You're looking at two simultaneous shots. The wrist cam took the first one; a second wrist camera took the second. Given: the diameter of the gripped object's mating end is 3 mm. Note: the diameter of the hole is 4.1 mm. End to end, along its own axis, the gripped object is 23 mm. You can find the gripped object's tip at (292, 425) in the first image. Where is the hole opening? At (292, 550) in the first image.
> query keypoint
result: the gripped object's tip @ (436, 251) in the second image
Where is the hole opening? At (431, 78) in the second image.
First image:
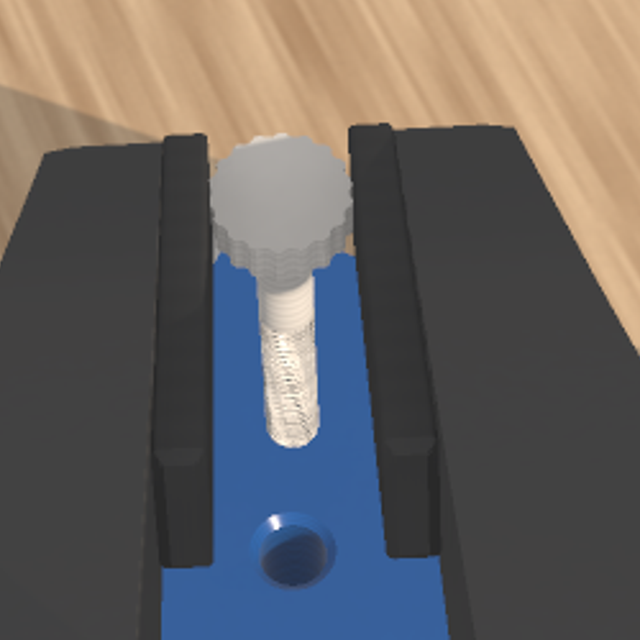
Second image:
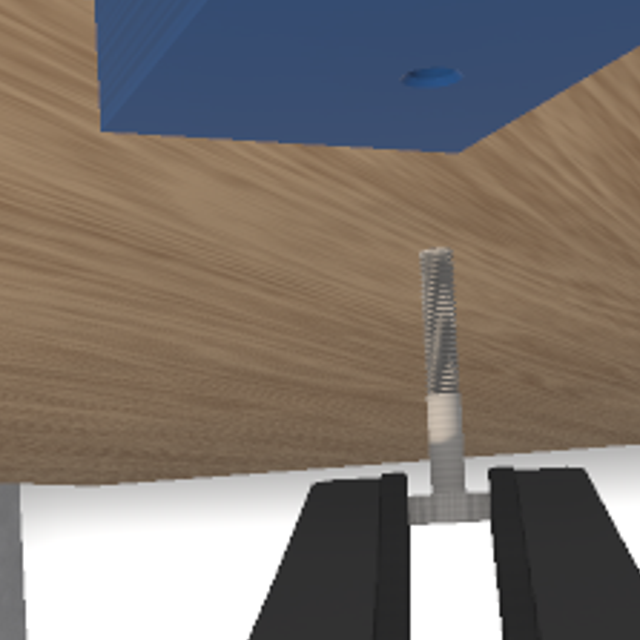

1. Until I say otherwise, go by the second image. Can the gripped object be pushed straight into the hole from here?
Yes. It's lined up and straight, so push it straight in.
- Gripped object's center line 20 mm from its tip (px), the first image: (282, 228)
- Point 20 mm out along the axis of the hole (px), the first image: (283, 383)
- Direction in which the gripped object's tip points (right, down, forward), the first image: [0.09, 0.56, 0.83]
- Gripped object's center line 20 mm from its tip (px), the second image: (448, 485)
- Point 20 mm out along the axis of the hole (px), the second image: (443, 312)
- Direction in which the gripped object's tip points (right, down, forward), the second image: [-0.05, -1.00, 0.01]
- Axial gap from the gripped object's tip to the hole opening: 14.7 mm
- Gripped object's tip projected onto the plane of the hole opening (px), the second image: (427, 79)
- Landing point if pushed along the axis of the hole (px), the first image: (298, 545)
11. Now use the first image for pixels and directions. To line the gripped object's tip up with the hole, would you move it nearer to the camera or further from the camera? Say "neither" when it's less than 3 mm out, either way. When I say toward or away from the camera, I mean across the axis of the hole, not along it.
neither
